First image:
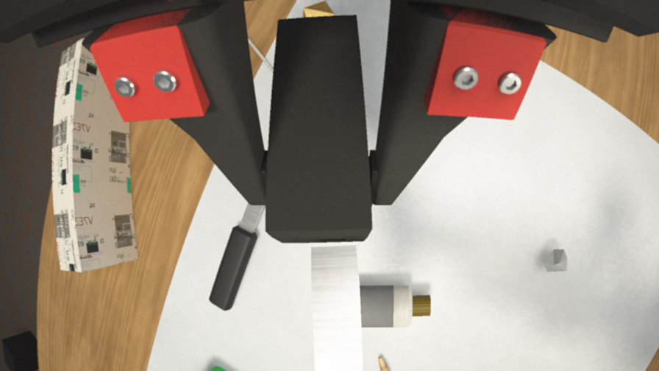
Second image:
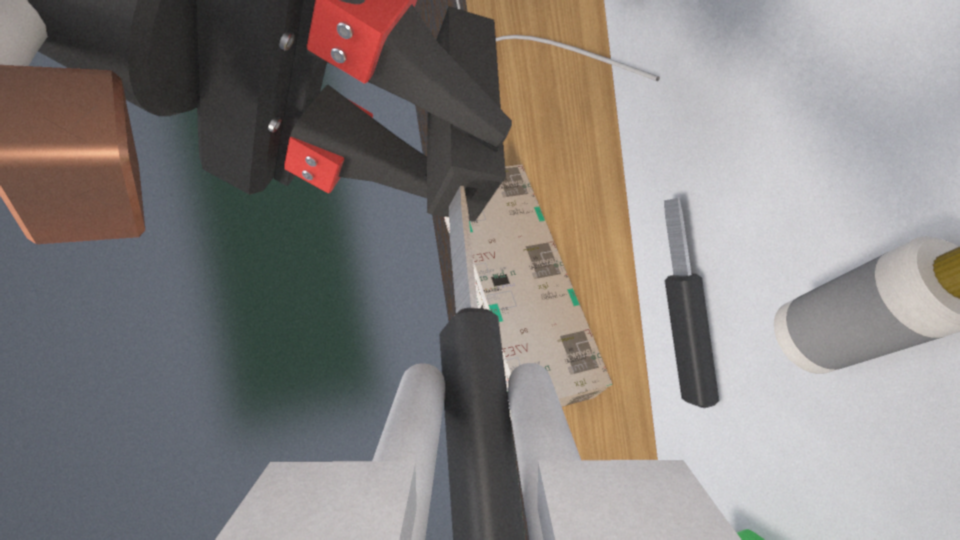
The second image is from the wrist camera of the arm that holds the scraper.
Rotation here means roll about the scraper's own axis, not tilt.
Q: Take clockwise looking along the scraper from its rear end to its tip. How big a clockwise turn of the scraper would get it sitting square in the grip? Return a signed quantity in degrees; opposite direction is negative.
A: -20

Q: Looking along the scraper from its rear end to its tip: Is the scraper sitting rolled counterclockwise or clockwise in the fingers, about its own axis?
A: Clockwise

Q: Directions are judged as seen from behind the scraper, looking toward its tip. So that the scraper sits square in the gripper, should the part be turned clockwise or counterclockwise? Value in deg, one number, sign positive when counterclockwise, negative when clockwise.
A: 20
